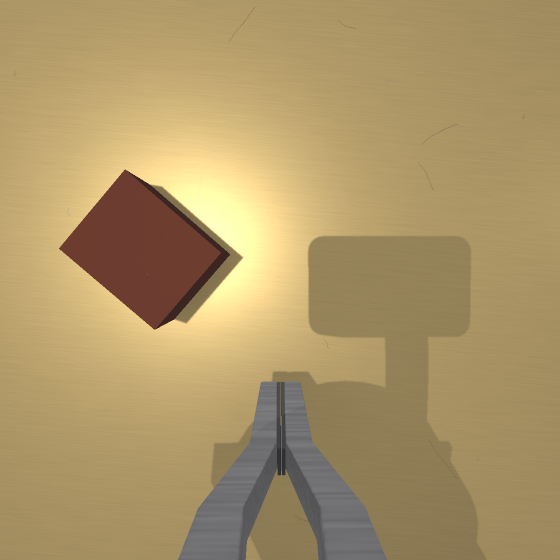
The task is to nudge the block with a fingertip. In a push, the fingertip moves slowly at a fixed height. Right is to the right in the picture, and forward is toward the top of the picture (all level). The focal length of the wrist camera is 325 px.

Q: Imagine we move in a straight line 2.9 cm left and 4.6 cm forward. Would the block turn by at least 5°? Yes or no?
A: Yes

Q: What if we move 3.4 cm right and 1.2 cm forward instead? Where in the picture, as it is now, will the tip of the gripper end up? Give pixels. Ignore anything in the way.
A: (375, 362)
